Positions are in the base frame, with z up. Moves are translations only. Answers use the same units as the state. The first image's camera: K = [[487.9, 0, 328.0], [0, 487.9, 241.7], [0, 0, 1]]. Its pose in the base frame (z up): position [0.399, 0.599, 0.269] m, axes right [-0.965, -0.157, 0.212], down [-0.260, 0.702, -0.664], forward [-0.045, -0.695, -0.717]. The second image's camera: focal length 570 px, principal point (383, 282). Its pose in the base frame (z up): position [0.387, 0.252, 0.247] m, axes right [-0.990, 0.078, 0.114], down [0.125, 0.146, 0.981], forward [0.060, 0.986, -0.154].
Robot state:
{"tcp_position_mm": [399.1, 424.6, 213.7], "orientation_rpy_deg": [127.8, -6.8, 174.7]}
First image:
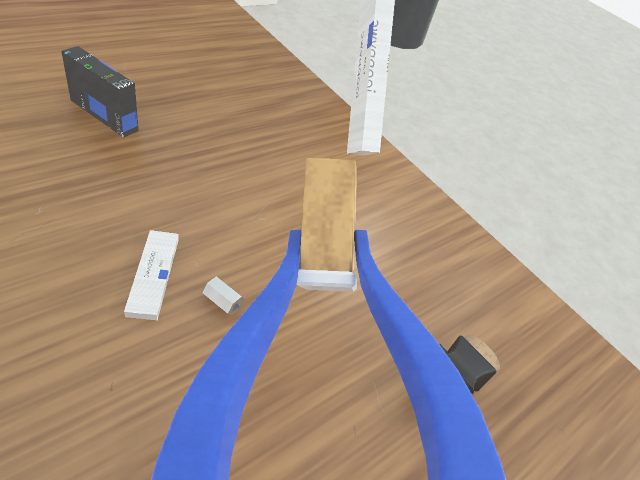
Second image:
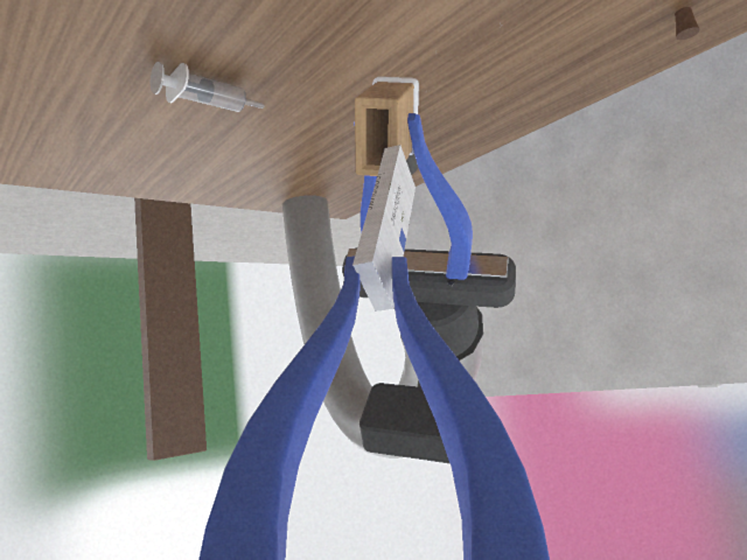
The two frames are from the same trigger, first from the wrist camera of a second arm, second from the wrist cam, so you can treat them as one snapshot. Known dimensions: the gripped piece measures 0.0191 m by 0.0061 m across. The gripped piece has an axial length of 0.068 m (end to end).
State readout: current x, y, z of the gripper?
[399.1, 424.6, 213.7]
